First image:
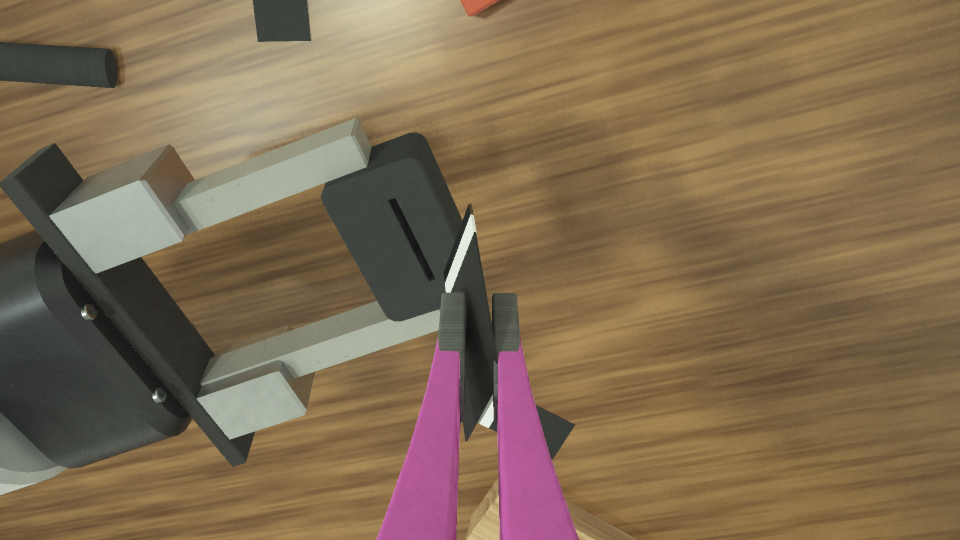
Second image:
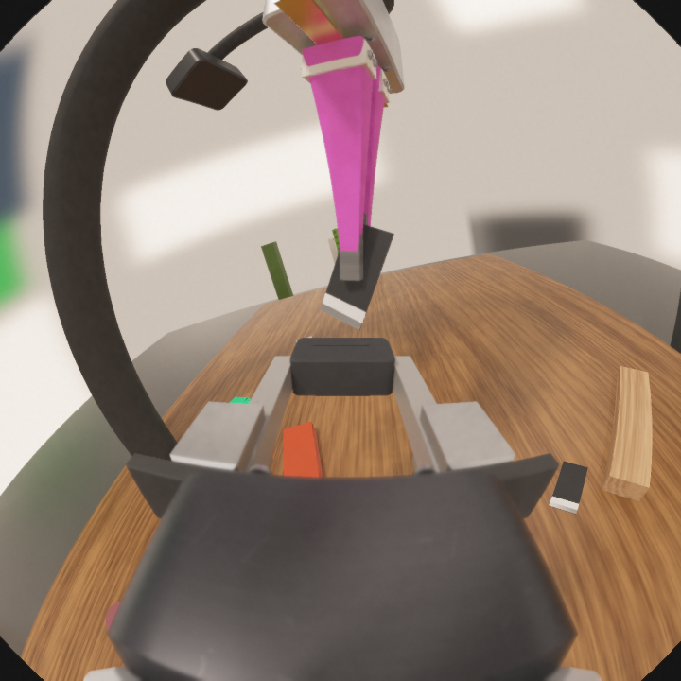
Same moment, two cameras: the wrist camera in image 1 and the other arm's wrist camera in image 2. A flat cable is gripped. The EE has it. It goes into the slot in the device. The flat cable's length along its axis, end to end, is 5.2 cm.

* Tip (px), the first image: (456, 240)
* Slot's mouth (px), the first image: (412, 241)
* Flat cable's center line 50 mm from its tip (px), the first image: (481, 404)
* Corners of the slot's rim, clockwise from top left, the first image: (388, 200), (395, 198), (435, 279), (428, 281)
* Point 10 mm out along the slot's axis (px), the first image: (410, 260)
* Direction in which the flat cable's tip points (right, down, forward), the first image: [-0.13, -0.76, 0.64]
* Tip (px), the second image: (339, 319)
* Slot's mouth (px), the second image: (341, 345)
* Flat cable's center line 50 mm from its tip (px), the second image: (369, 229)
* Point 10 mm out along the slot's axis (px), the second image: (341, 326)
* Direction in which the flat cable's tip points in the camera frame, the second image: [-0.31, 0.88, 0.35]
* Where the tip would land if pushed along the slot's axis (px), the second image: (339, 335)
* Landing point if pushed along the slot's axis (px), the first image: (457, 222)
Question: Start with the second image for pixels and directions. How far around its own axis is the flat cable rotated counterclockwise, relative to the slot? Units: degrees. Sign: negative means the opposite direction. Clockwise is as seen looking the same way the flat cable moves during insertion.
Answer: -35.2
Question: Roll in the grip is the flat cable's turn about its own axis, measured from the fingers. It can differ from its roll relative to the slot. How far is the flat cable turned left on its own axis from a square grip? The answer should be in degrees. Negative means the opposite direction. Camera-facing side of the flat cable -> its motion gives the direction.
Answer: +15.6
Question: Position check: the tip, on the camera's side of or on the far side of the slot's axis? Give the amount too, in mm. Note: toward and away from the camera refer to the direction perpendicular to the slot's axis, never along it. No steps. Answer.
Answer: Far side, 13.9 mm
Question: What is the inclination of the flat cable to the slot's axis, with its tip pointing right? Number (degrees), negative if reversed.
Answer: -17.9
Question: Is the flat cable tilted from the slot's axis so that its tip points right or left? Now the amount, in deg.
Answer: Left, 17.9°
